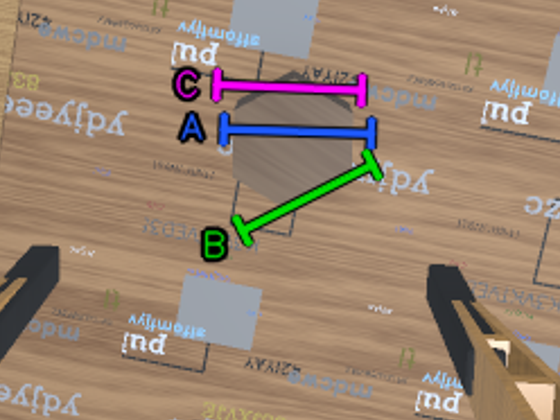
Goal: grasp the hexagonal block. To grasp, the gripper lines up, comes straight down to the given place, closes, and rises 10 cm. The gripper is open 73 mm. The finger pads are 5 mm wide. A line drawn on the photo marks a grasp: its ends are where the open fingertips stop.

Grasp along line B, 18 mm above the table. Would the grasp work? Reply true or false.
false
